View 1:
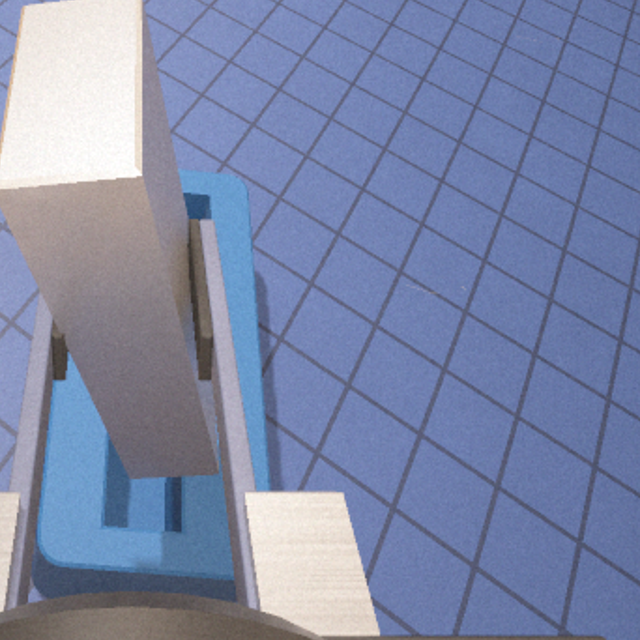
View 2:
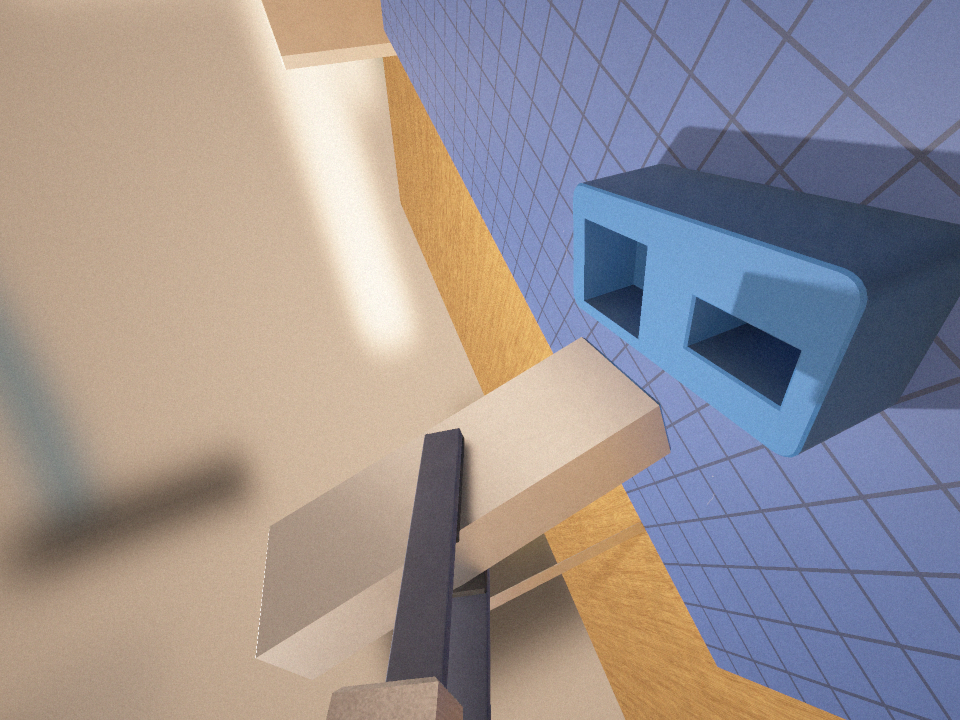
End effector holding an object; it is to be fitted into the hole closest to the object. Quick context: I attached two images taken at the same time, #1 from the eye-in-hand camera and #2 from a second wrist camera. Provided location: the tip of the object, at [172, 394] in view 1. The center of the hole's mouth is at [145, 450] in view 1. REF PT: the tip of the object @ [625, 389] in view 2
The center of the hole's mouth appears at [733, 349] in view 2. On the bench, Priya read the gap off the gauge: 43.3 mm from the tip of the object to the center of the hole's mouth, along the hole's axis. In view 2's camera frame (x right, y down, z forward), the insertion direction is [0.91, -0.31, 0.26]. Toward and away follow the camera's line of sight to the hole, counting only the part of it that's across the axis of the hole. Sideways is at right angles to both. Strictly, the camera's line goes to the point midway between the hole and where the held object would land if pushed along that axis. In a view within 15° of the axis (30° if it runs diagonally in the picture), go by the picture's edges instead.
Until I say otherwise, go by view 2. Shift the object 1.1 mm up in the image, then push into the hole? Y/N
No. That move goes the wrong way. Swing the object's rear end 9 deg up in the image and 14 deg toward the camera, pivoting on its tip. Turn it 2 deg clockwise, as seen from its rear end. Move the object 1.1 mm down in the image. Then slide it straight in.
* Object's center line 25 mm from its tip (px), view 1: [158, 349]
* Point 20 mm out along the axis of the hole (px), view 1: [155, 427]
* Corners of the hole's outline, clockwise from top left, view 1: [112, 378], [181, 384], [182, 531], [104, 525]
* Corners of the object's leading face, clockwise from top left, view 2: [586, 338], [660, 403], [670, 446], [600, 378]
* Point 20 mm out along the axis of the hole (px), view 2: [686, 368]
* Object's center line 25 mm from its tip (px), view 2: [557, 431]
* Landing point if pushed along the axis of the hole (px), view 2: [732, 345]
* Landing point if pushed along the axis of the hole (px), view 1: [148, 448]
